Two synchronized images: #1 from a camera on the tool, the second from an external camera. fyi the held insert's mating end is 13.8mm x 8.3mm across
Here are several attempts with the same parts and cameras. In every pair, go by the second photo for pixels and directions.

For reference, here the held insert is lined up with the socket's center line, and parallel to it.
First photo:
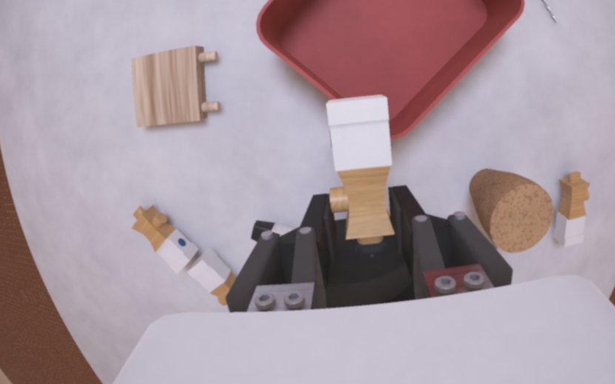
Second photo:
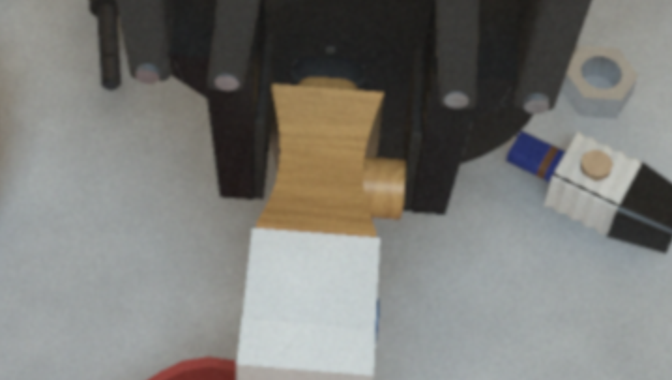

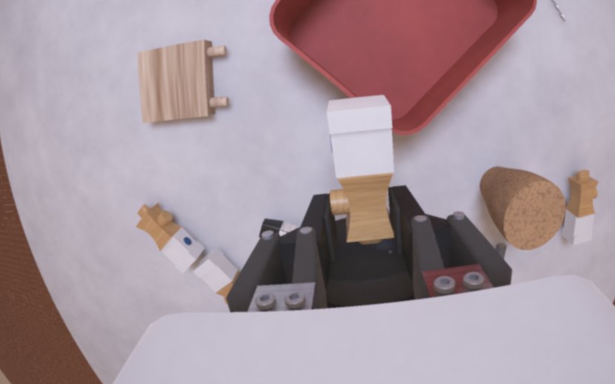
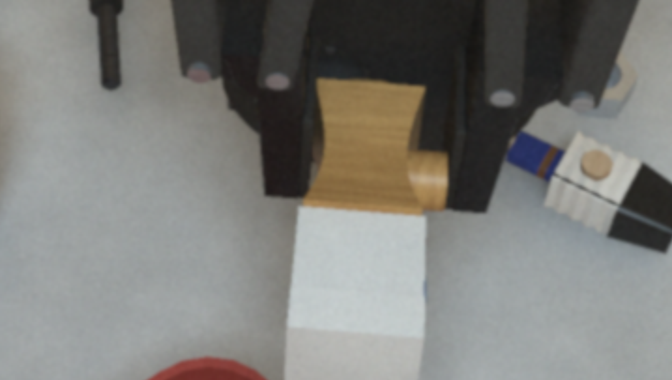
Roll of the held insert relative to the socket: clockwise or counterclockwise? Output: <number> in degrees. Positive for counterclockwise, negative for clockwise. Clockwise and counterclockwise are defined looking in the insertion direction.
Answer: 0
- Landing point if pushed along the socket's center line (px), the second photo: (368,88)

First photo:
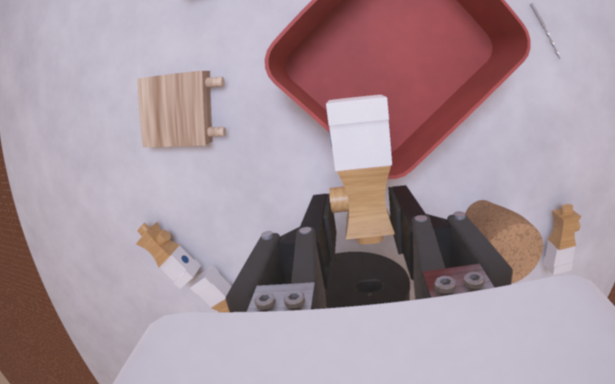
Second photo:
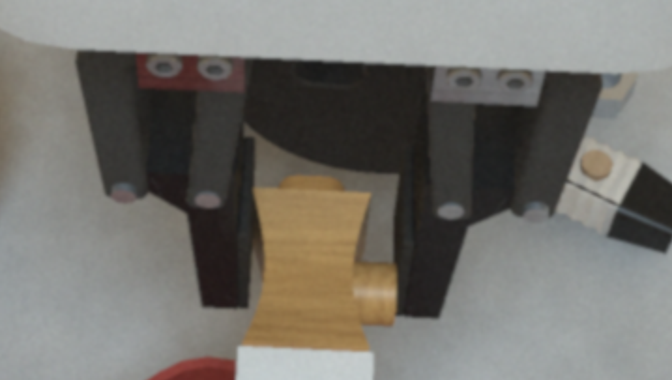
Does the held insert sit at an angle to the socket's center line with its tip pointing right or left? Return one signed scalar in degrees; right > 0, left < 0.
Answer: -2
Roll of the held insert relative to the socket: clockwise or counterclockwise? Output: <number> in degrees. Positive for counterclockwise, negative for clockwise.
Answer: 0
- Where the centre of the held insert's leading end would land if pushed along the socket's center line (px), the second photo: (321,69)

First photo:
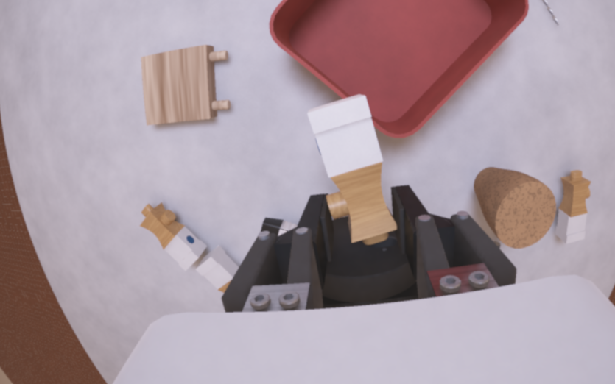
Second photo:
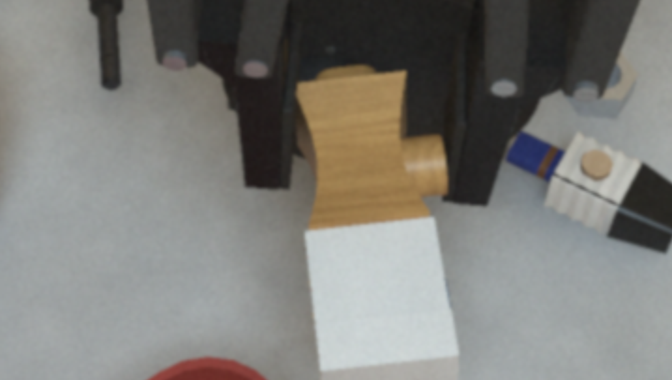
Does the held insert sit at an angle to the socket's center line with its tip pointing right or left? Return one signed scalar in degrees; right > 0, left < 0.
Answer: -10
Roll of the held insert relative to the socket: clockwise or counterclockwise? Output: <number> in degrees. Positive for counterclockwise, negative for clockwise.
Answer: 4
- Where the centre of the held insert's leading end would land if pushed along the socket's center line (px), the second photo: (347,57)

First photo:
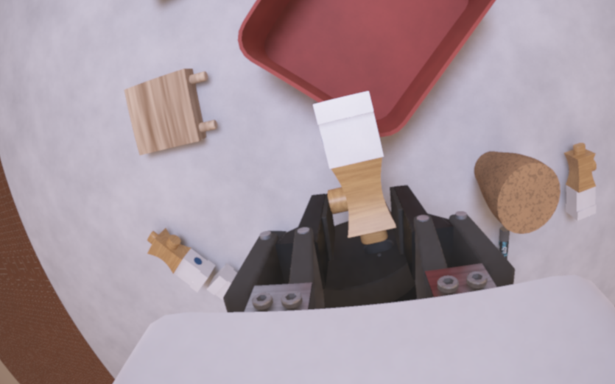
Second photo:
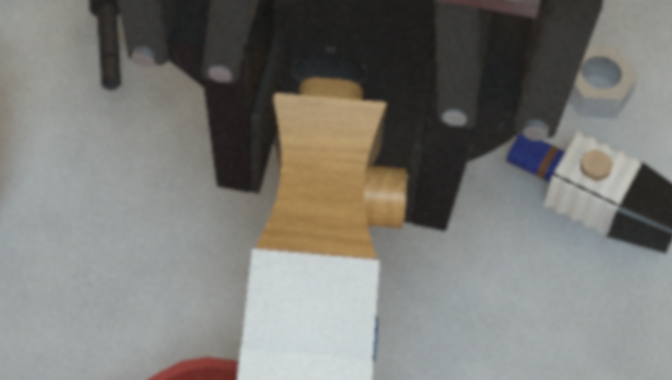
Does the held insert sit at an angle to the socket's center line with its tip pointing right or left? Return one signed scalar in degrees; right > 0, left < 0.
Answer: 1
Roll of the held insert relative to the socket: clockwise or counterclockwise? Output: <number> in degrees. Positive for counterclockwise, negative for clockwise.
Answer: 0
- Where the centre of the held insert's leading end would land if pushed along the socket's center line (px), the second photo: (332,64)
